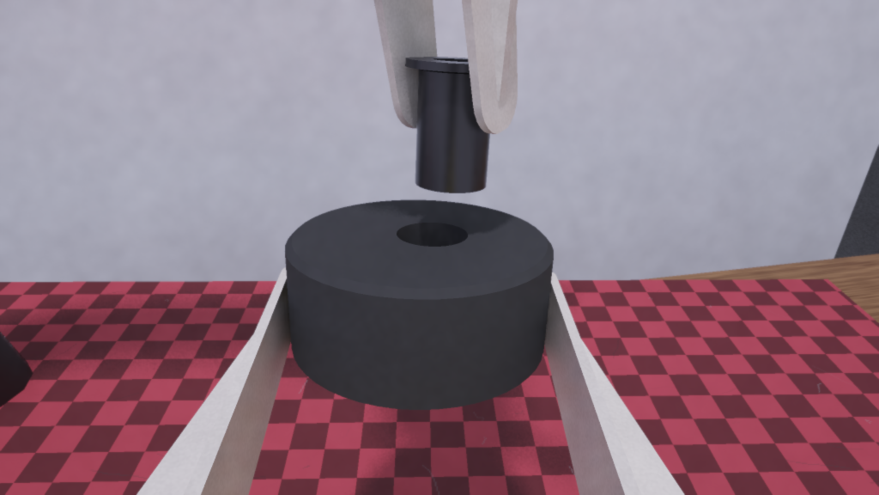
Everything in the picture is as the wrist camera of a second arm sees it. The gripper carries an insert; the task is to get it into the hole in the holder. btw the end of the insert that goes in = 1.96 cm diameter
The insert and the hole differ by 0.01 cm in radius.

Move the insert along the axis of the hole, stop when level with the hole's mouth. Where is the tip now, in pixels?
(448, 230)
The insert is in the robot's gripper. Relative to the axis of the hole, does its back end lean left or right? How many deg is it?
Right, 1 deg
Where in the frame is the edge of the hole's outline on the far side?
(433, 222)
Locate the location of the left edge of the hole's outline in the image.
(396, 232)
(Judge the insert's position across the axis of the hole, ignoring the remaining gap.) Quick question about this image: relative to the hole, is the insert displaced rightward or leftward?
It's displaced rightward.
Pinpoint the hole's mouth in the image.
(432, 233)
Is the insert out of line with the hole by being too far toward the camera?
No
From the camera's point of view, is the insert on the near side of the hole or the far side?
The far side.
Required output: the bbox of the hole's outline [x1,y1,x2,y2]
[396, 222, 467, 246]
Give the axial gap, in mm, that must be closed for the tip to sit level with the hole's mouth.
14 mm
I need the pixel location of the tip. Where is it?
(450, 183)
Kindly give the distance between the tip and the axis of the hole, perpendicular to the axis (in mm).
6 mm
